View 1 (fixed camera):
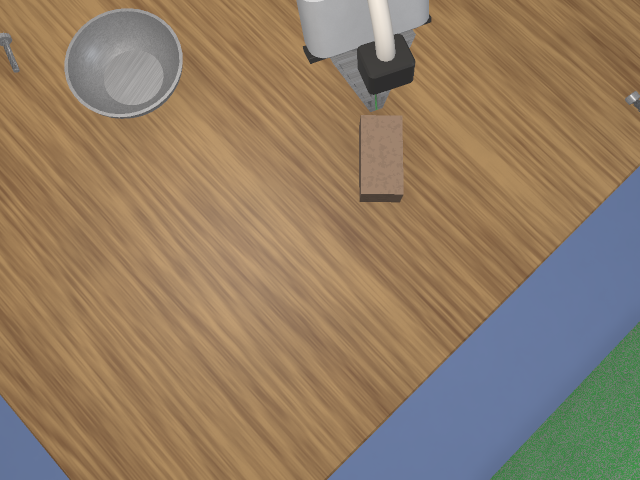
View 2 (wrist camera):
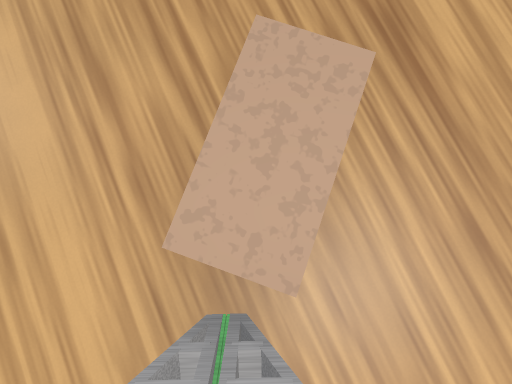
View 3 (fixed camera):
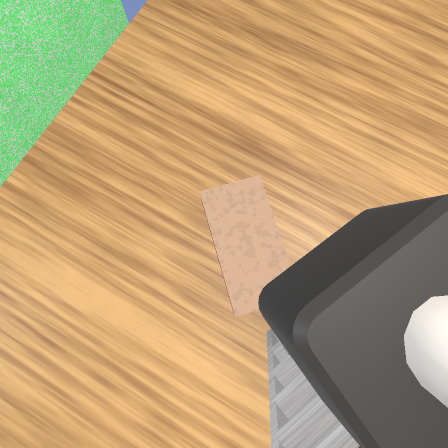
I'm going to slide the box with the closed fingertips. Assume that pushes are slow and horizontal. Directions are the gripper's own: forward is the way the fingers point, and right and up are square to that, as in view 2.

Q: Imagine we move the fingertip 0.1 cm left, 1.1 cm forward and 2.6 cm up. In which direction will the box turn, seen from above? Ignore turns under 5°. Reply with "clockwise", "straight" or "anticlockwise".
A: clockwise
